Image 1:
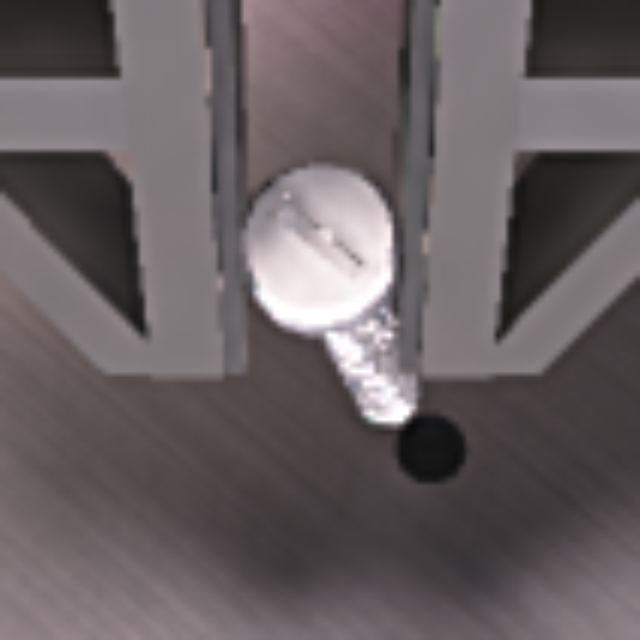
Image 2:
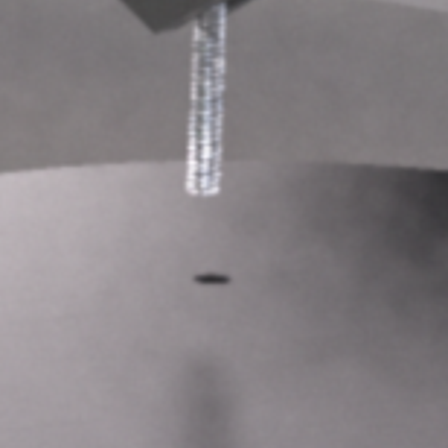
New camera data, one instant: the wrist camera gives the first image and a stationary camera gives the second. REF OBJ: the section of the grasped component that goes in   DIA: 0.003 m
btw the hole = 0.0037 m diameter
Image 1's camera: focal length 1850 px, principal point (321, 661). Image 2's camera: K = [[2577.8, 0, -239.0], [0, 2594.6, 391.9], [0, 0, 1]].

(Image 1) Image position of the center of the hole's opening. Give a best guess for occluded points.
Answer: (431, 448)
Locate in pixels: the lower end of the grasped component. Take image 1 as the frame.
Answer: (388, 393)
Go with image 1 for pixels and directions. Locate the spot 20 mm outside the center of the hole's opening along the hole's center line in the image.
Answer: (429, 331)
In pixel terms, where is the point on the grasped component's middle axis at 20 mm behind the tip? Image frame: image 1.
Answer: (332, 269)
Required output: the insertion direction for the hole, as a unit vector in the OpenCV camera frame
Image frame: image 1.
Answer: [0.06, 0.13, 0.99]
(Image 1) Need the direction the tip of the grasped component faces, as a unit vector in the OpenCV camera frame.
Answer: [0.14, 0.08, 0.99]
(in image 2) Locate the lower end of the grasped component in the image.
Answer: (203, 191)
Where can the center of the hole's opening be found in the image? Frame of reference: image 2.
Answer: (212, 279)
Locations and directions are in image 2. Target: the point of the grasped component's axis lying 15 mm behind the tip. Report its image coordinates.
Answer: (209, 39)
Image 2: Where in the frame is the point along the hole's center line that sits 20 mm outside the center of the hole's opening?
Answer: (219, 76)
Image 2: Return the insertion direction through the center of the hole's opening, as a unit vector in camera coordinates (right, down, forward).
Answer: [0.02, 0.95, 0.31]
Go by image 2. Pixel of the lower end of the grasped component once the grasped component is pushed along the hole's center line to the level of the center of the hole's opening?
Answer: (199, 283)
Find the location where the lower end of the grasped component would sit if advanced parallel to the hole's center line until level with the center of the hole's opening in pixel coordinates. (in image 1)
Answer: (393, 441)
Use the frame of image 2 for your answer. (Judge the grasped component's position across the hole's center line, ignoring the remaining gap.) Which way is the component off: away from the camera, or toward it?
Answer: toward
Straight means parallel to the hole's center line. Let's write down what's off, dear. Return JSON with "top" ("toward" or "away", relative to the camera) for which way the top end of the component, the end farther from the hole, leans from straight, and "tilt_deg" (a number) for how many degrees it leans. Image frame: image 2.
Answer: {"top": "toward", "tilt_deg": 5}
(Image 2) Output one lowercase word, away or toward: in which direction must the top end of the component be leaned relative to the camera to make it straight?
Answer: away
